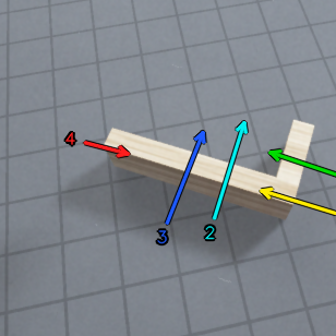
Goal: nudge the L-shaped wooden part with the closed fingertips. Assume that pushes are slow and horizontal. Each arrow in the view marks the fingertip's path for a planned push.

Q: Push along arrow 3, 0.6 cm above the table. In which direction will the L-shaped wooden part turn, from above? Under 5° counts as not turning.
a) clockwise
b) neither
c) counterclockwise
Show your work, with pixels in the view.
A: The push goes from (167, 223) to (203, 132).
In the view, it goes mostly up.
The center of mass is at (223, 171). Projected to the push's height, it's at (223, 176).
The push's line passes left of the center of mass.
Pushing up, left of the center of mass, turns it clockwise.
Answer: a
